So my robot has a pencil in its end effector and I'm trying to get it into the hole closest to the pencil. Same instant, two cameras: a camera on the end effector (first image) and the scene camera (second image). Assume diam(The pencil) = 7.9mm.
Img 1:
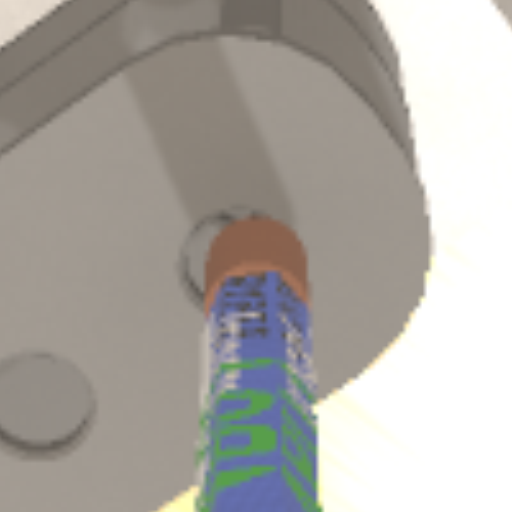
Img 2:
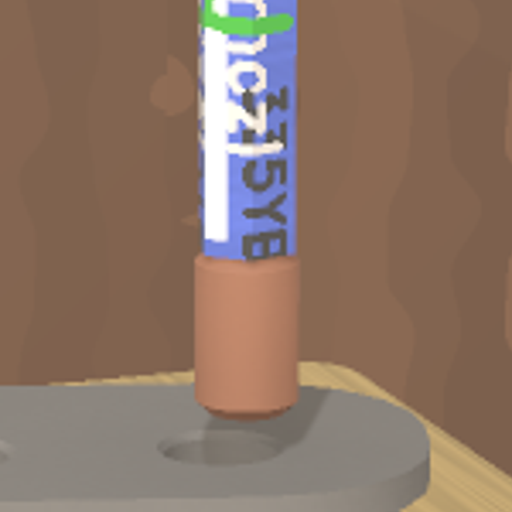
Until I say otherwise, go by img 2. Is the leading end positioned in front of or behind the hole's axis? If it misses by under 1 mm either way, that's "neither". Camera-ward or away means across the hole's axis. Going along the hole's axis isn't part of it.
neither
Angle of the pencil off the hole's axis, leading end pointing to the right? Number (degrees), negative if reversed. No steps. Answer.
0
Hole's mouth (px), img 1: (239, 266)
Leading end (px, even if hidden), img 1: (256, 260)
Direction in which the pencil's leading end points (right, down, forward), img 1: [-0.03, -0.38, 0.92]
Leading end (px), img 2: (246, 410)
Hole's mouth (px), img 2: (221, 447)
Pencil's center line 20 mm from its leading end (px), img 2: (247, 154)
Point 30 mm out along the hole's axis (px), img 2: (221, 61)
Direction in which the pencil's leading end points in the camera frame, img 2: [-0.01, 0.96, 0.27]
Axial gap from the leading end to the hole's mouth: 3 mm
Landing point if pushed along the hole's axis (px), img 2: (246, 445)
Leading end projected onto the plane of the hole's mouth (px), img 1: (256, 249)
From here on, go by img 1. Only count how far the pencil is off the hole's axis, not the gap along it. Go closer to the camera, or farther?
Farther.
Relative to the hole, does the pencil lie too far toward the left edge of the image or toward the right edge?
It lies too far toward the right edge.
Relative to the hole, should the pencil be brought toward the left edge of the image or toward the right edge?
It should be brought toward the left edge.
